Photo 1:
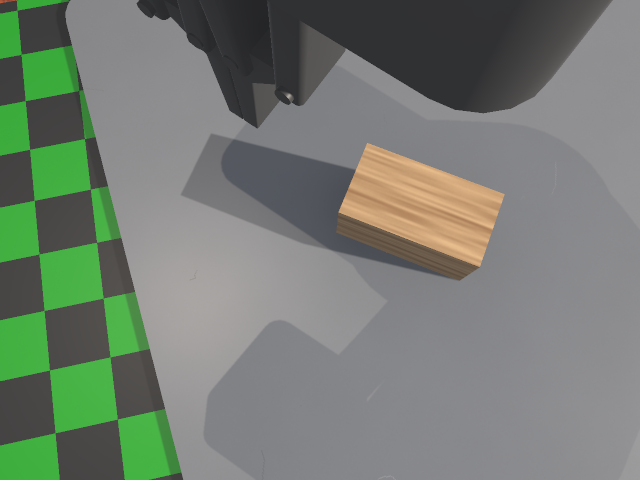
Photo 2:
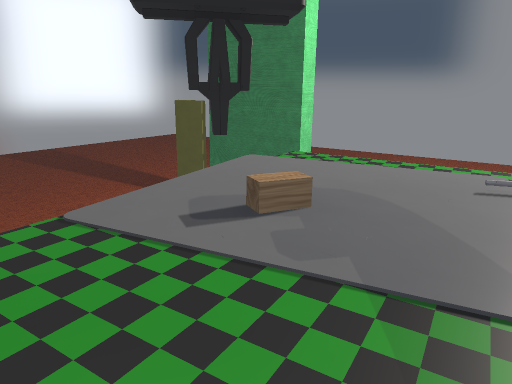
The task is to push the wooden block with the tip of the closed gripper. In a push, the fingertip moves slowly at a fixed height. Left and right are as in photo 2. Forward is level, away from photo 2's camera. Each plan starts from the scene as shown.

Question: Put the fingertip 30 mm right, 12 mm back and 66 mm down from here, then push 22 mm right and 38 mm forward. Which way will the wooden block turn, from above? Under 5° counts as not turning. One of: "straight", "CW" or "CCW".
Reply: CW

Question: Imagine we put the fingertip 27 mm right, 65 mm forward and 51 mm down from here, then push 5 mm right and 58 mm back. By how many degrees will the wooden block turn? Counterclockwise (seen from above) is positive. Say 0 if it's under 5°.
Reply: 47

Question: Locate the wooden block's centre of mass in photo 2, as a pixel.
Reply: [278, 191]
